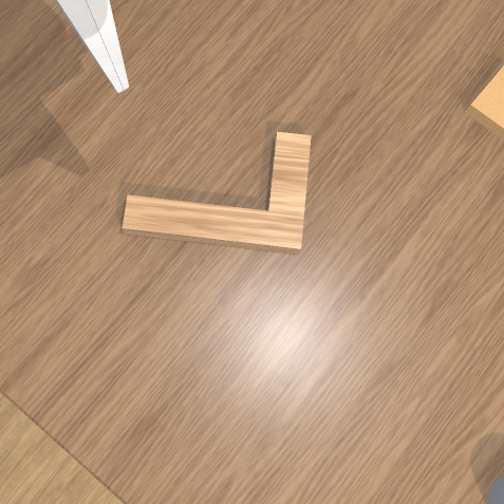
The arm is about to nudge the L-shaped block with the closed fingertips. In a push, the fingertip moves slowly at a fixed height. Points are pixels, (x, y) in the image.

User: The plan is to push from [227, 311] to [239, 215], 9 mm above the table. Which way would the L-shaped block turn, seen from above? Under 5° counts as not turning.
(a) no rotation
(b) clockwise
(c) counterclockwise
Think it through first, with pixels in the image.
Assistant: In the image, it goes mostly up.
The center of mass is at [238, 208].
The push's line passes through the center of mass.
Pushing up, through the center of mass, slides it with almost no turn.
Answer: a
